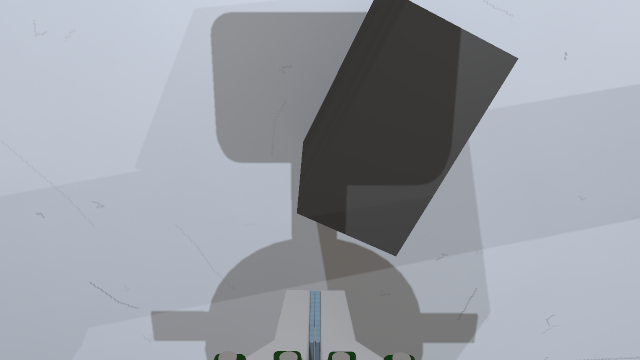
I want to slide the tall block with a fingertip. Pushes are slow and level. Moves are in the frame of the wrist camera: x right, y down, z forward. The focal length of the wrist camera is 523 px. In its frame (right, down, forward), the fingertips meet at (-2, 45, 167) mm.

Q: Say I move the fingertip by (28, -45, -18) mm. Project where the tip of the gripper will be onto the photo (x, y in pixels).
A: (414, 178)

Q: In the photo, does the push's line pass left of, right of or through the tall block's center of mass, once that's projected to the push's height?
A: Right of it

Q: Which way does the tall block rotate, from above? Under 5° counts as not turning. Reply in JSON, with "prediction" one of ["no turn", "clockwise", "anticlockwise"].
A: {"prediction": "anticlockwise"}

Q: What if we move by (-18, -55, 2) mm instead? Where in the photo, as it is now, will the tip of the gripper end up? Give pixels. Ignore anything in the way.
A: (259, 149)
